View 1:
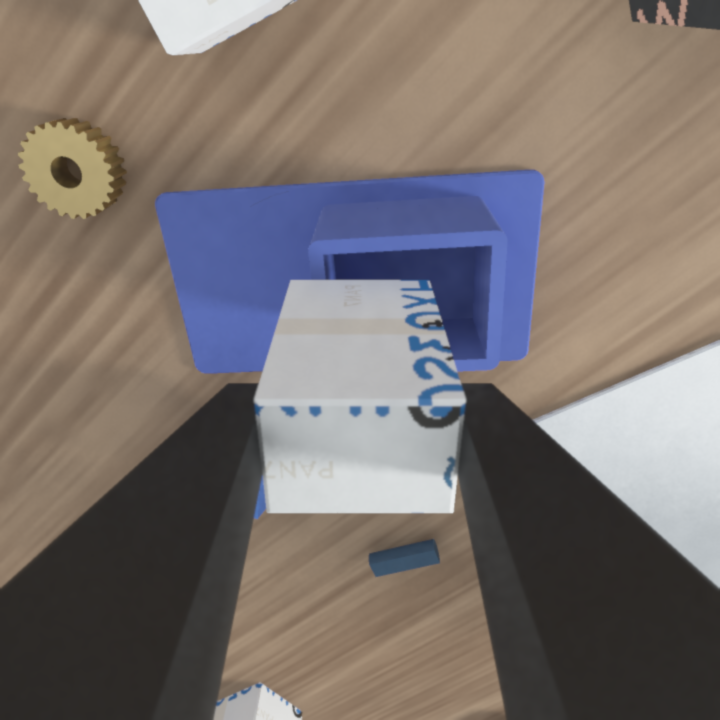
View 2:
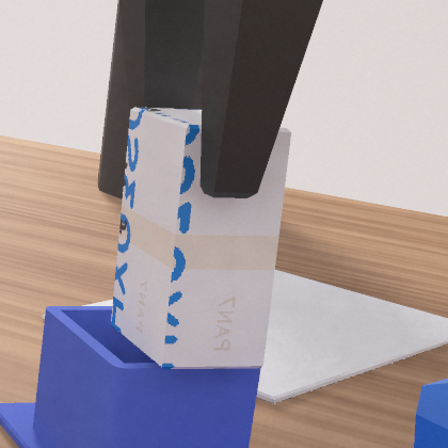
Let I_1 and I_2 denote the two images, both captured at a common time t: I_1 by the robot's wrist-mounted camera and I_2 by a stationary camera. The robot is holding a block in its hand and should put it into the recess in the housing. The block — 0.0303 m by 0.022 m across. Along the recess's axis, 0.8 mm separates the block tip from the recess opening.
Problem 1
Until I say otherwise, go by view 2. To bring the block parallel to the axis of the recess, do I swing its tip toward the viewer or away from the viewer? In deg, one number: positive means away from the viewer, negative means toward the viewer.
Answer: 1
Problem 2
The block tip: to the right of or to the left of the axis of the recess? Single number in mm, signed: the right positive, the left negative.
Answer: 7.7
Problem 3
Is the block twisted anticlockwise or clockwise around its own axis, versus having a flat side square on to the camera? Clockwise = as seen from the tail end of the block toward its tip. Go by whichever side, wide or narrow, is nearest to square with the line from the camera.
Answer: anticlockwise
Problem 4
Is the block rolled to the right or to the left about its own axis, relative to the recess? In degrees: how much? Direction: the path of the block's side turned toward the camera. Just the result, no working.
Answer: 4° left
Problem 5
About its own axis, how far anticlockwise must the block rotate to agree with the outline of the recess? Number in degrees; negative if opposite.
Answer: 4
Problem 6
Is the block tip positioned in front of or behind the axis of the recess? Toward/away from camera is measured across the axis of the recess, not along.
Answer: in front
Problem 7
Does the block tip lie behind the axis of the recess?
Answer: no
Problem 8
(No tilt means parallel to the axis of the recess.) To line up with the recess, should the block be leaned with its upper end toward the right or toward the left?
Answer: Its upper end should be leaned toward the right.
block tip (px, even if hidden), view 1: [360, 324]
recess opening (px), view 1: [408, 309]
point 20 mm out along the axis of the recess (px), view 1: [413, 352]
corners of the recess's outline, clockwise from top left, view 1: [323, 254], [492, 245], [486, 358], [334, 365]
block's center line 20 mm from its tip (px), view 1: [360, 367]
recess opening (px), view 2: [148, 334]
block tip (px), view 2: [183, 347]
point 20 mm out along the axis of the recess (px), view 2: [160, 246]
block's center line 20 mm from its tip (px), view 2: [192, 256]
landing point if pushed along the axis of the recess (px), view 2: [182, 351]
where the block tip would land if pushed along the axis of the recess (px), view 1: [360, 322]
